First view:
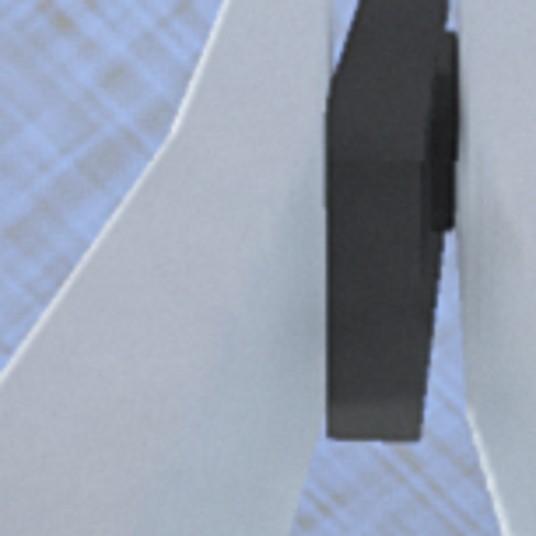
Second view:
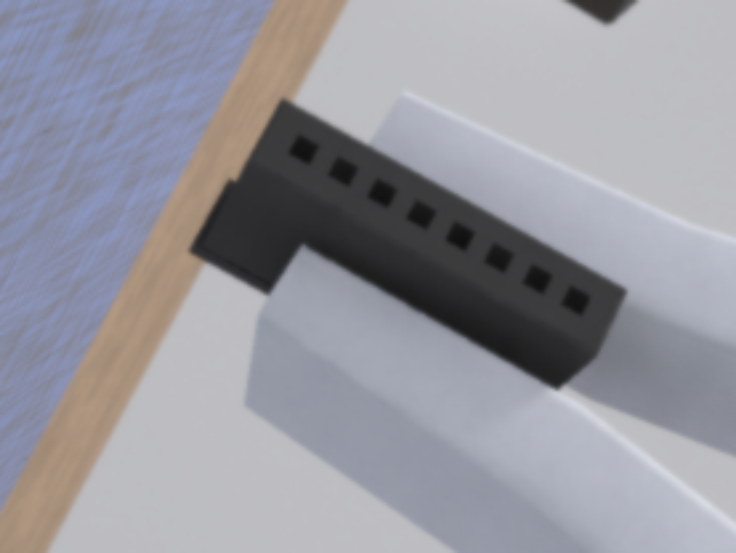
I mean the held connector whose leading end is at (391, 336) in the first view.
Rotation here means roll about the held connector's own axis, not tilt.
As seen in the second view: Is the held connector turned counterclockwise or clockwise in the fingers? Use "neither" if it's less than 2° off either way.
counterclockwise
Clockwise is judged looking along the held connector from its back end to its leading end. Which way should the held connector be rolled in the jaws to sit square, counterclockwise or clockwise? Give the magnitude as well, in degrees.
4° counterclockwise
